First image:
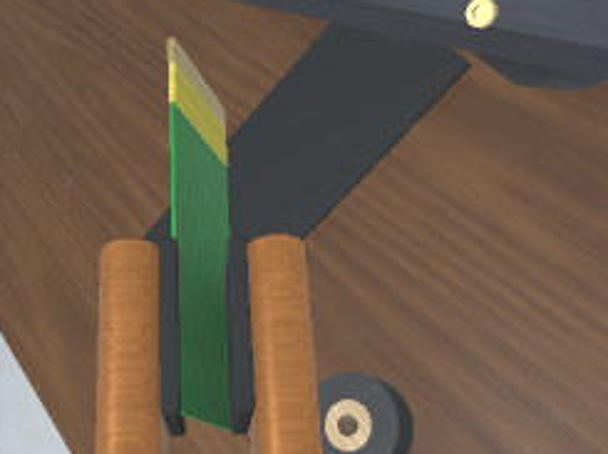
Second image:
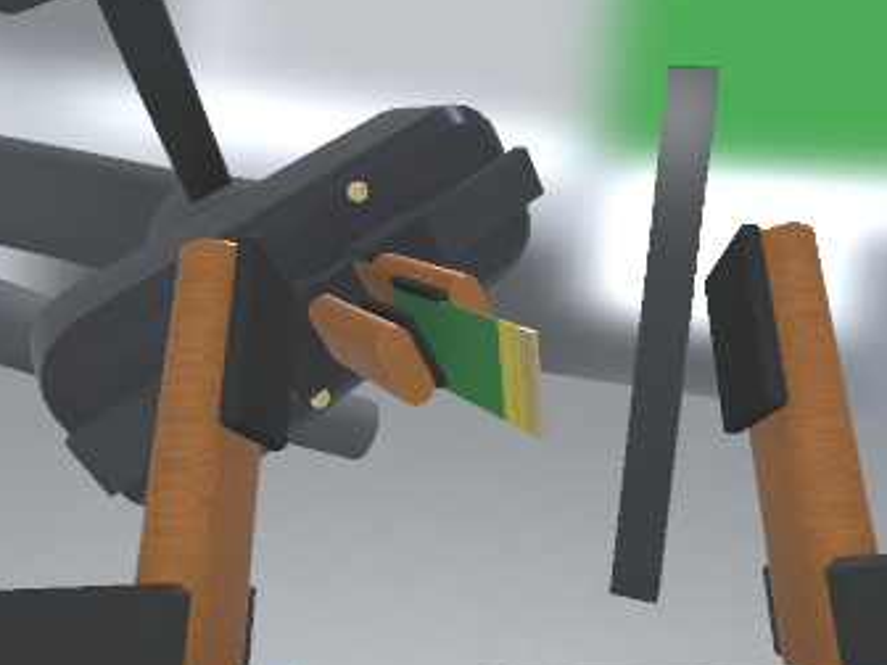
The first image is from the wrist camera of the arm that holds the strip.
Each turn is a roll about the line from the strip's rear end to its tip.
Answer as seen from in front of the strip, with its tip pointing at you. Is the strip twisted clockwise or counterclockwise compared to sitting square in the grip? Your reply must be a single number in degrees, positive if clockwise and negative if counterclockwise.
23
